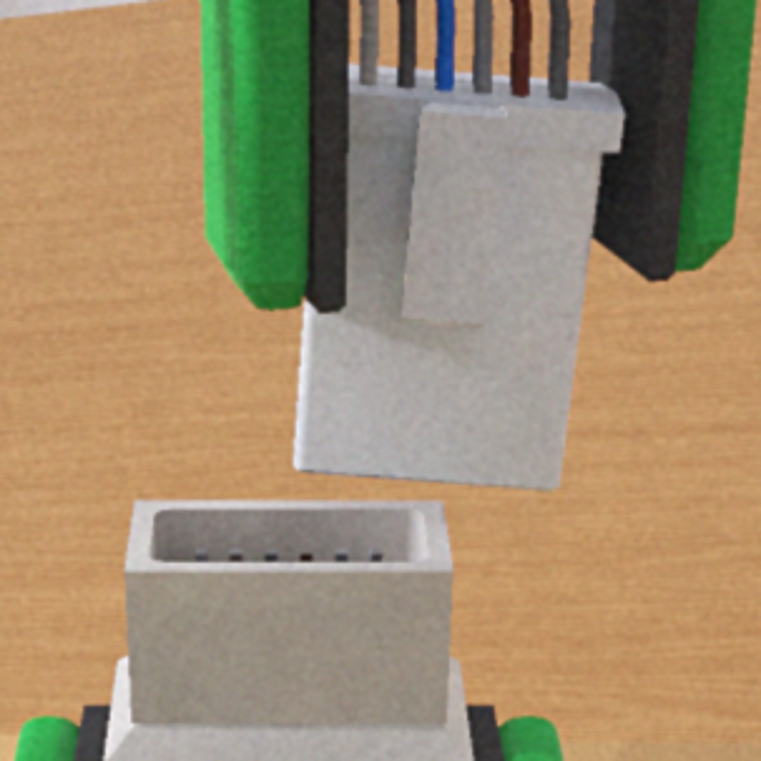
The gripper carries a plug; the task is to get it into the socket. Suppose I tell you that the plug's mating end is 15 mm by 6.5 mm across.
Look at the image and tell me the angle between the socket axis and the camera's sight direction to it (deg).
65°
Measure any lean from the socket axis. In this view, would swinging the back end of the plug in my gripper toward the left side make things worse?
No
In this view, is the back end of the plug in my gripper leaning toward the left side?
No
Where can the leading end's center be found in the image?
(425, 462)
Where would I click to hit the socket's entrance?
(288, 535)
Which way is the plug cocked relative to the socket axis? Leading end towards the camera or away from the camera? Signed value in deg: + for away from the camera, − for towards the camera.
-2
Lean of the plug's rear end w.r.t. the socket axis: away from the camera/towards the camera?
away
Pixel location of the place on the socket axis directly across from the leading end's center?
(288, 489)
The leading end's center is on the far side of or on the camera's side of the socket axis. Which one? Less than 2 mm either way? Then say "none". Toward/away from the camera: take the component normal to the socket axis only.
far side
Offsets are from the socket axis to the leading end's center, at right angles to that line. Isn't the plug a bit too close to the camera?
No
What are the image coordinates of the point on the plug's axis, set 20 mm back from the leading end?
(460, 112)
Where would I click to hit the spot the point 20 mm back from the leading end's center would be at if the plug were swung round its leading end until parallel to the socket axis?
(437, 113)
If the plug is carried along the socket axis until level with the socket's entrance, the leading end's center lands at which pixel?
(424, 507)
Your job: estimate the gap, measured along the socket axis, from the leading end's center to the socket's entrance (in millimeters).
2.8 mm
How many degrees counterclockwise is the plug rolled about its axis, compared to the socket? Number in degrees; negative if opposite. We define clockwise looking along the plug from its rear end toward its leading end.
-3
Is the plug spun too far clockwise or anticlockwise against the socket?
clockwise
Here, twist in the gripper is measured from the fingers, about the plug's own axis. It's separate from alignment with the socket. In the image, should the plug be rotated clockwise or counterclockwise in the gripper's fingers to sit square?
counterclockwise
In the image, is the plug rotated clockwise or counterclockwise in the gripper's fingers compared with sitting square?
clockwise
